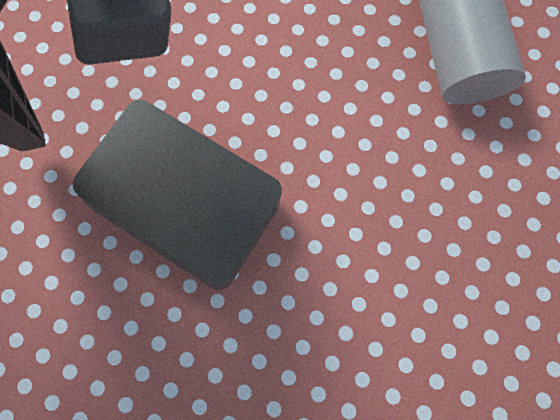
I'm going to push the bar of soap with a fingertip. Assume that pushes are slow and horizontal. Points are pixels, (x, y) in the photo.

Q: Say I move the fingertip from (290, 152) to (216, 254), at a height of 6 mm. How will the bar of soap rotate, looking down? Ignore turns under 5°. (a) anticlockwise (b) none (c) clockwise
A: c
